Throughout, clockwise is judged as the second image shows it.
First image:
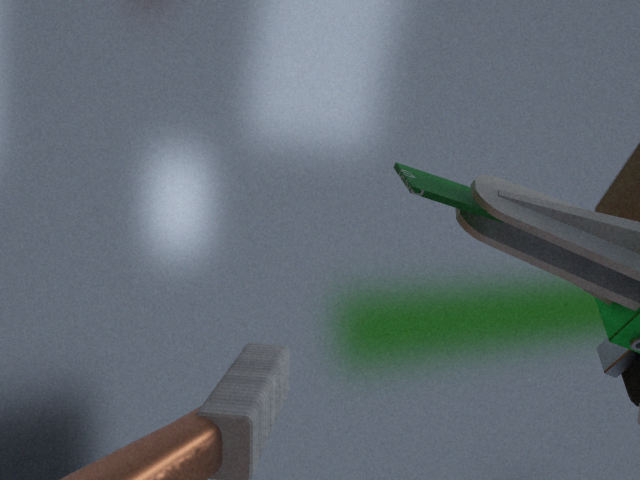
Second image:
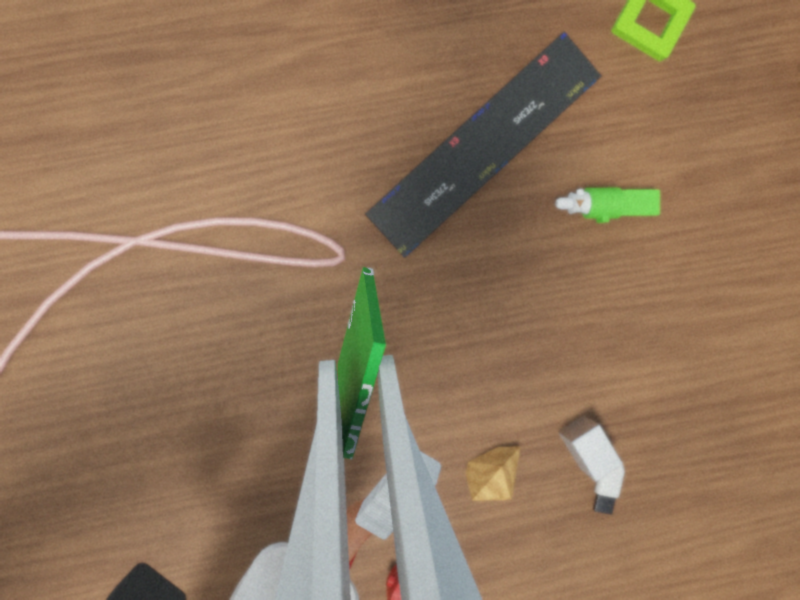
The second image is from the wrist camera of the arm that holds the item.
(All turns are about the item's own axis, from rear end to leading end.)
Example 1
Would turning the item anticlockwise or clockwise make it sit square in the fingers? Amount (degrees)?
17° anticlockwise

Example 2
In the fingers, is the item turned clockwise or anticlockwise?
Clockwise
